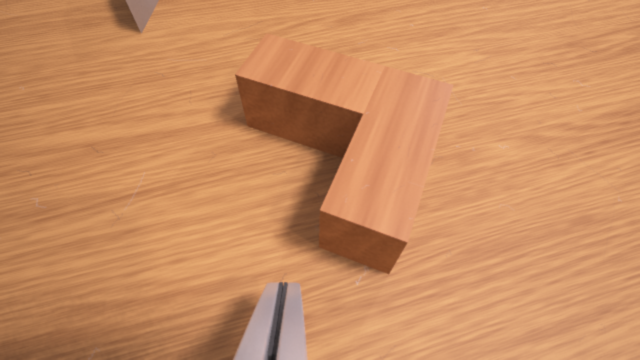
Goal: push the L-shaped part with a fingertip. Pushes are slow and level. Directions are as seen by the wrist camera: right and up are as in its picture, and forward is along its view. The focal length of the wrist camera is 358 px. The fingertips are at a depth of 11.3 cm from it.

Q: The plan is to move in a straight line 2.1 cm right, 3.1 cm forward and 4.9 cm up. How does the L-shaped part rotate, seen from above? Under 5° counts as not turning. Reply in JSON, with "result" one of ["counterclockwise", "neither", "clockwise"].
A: {"result": "neither"}
